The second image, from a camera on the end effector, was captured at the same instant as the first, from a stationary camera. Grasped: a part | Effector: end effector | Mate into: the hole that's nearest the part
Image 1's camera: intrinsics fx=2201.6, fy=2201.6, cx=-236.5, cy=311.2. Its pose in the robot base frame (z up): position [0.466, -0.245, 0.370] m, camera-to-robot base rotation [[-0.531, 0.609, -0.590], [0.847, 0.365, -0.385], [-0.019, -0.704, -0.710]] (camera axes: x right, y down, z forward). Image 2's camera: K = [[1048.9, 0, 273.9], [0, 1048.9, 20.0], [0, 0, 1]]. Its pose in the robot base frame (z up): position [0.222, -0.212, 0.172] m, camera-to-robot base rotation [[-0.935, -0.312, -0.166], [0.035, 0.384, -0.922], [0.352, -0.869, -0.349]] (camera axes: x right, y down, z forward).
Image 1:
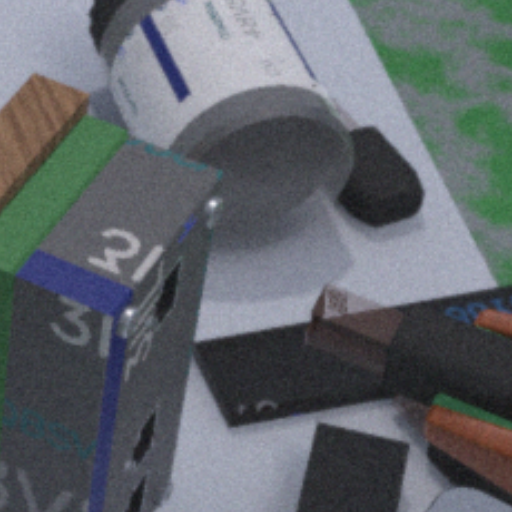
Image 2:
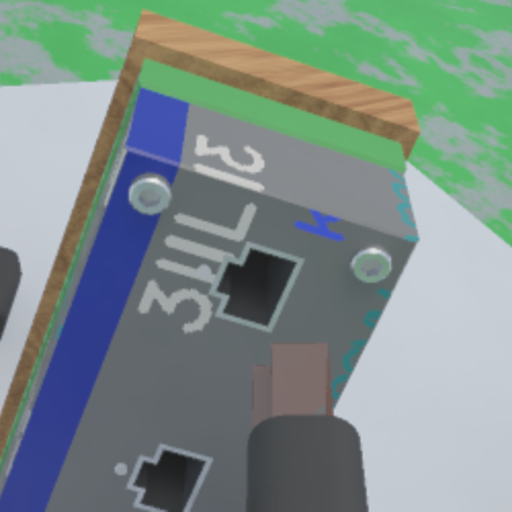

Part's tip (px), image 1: (317,312)
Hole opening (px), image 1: (168,293)
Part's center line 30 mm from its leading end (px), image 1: (481,379)
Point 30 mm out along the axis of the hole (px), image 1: (321,357)
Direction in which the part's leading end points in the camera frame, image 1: [-0.83, -0.38, 0.40]
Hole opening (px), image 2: (259,287)
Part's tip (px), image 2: (299,380)
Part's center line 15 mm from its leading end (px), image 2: (303,477)
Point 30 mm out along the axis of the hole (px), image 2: (258,440)
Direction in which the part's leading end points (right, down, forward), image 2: [-0.01, -0.38, 0.93]
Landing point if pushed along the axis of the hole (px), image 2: (293,251)
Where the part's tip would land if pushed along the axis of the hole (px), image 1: (179,255)

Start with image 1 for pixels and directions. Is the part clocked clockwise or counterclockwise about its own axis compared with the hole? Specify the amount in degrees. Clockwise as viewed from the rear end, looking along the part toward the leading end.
Counterclockwise, 20.4°

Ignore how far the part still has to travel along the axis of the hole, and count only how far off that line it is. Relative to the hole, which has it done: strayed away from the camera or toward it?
toward

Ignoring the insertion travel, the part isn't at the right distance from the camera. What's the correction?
Move it farther from the camera.

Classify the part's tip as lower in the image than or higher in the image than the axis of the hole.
Higher

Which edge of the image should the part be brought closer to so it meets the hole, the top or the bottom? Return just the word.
bottom
